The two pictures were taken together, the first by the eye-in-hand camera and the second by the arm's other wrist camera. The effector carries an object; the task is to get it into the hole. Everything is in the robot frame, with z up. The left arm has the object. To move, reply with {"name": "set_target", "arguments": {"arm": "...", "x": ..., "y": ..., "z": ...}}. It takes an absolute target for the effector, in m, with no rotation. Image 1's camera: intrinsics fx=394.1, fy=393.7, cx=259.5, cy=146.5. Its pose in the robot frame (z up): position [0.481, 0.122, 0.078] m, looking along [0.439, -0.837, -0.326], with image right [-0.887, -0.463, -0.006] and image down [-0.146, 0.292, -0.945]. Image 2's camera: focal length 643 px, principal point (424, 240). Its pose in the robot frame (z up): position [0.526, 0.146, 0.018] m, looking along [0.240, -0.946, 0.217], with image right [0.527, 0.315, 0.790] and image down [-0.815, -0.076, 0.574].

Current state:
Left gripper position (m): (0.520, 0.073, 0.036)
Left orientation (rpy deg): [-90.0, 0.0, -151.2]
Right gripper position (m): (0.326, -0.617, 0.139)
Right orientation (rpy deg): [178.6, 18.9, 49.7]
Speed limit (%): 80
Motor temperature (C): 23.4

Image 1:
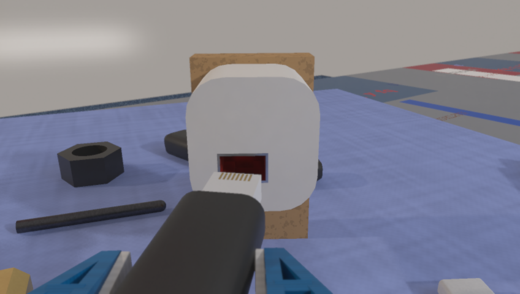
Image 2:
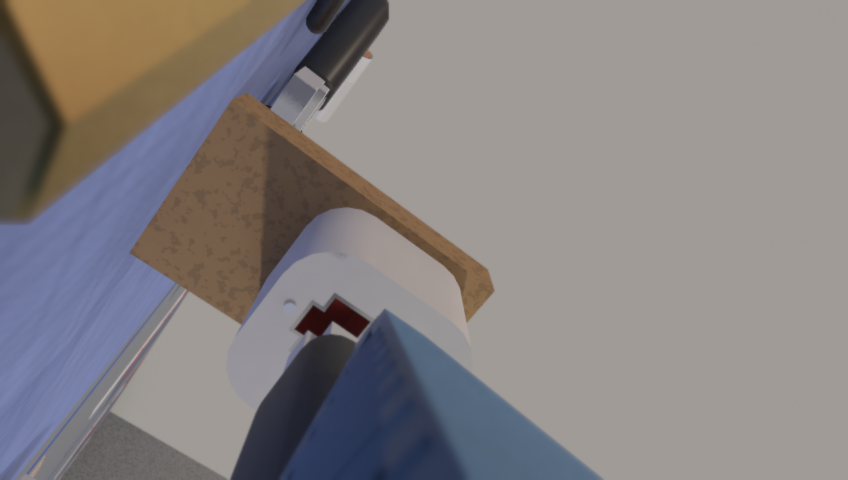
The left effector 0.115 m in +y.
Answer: {"name": "set_target", "arguments": {"arm": "left", "x": 0.520, "y": 0.188, "z": 0.036}}
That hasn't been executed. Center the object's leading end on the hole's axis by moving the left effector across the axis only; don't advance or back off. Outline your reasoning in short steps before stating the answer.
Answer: Now at (0.520, 0.073, 0.036)
Move by (-0.001, 0.000, 0.000)
x: 0.520 - 0.001 = 0.519
y: 0.073 + 0.000 = 0.073
z: 0.036 + 0.000 = 0.036
Answer: {"name": "set_target", "arguments": {"arm": "left", "x": 0.519, "y": 0.073, "z": 0.036}}
